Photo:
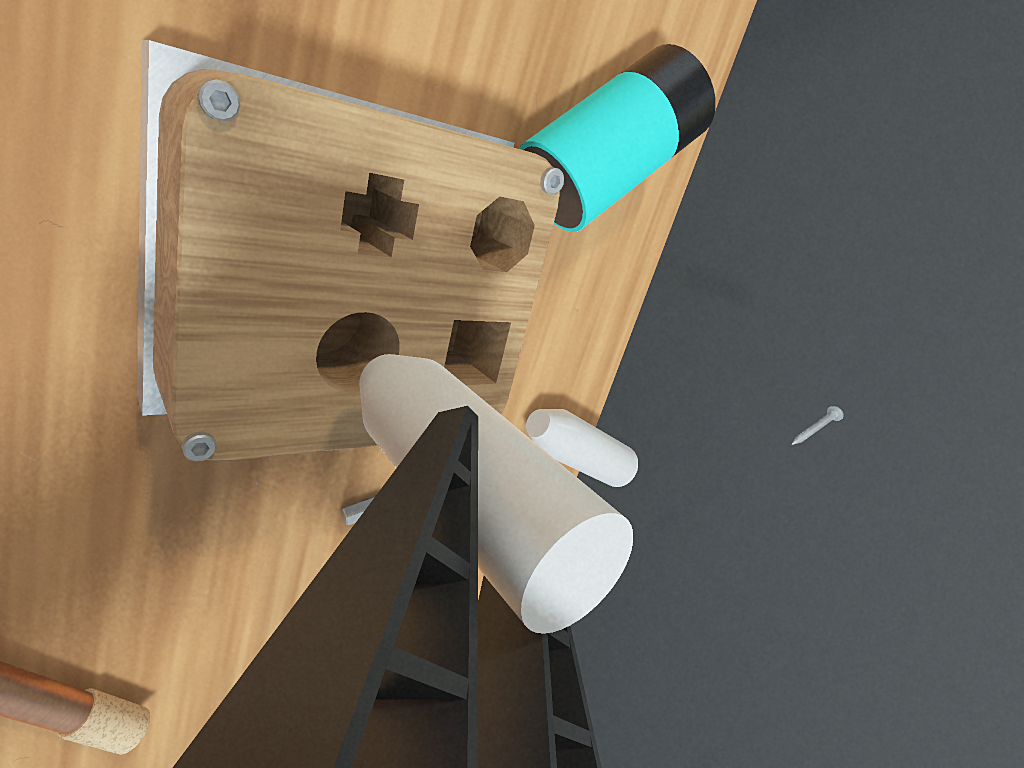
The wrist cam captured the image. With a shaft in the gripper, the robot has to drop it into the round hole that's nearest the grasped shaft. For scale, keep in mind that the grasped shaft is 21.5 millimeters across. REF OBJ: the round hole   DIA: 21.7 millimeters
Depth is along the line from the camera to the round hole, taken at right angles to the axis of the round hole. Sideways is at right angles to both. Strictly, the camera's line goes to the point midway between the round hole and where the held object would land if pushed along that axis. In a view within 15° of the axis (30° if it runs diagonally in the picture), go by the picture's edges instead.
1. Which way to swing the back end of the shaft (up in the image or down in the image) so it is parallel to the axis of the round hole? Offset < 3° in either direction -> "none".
none
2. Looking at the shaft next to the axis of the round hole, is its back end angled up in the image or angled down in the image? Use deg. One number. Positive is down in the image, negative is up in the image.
0
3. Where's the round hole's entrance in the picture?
x=359, y=353
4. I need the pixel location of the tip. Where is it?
x=384, y=378
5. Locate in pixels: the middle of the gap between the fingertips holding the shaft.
x=492, y=449
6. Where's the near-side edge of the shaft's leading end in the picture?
x=368, y=362
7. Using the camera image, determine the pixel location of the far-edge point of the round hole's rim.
x=385, y=378
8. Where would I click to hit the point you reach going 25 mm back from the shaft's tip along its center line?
x=436, y=430
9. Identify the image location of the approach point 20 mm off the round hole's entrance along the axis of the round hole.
x=393, y=387
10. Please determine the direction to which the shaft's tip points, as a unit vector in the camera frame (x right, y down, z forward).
[-0.57, -0.42, 0.71]
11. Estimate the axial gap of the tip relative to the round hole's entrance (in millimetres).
15.3 mm
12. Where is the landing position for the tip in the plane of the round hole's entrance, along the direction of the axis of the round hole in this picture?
x=359, y=353
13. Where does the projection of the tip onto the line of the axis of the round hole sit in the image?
x=385, y=378
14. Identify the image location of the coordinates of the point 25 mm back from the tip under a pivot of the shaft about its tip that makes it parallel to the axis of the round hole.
x=436, y=430
